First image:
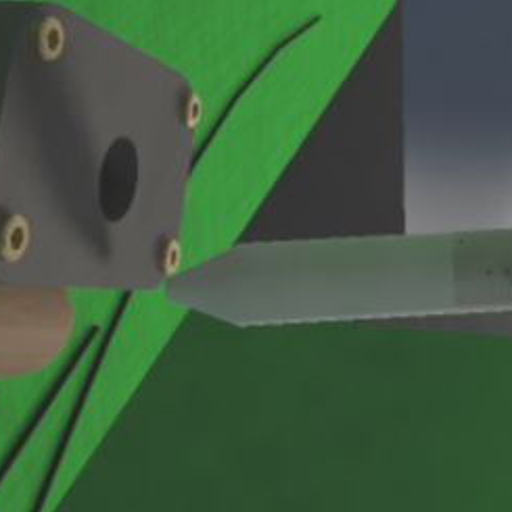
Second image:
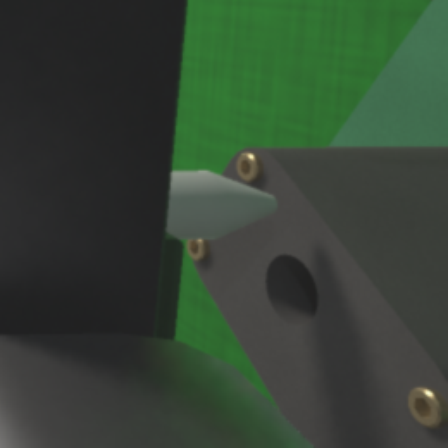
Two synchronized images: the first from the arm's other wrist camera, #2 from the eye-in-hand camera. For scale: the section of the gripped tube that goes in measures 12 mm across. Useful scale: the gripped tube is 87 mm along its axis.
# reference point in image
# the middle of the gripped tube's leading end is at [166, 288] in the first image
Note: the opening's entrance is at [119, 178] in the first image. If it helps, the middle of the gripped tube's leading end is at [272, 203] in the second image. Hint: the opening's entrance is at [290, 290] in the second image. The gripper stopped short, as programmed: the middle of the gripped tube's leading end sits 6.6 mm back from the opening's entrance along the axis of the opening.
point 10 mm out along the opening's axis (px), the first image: [185, 183]
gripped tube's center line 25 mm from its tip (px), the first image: [334, 278]
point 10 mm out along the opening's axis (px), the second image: [239, 291]
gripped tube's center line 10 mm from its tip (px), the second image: [214, 204]
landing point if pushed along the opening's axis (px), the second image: [306, 203]
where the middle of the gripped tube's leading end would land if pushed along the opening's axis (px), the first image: [124, 285]
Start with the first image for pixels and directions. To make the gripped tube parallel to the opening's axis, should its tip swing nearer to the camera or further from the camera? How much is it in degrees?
7 deg further
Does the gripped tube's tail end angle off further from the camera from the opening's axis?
yes
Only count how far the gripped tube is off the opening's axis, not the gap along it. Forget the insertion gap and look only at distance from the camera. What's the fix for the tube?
Move it toward the camera.
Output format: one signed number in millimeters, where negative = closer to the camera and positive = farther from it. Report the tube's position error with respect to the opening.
7.0
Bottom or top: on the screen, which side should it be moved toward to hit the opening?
top
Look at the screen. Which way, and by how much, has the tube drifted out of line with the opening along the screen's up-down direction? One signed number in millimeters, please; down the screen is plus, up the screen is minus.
+15.4 mm
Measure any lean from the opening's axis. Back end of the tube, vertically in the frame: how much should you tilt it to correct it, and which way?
8°, down
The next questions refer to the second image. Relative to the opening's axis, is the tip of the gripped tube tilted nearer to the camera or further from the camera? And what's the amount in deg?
10 deg nearer
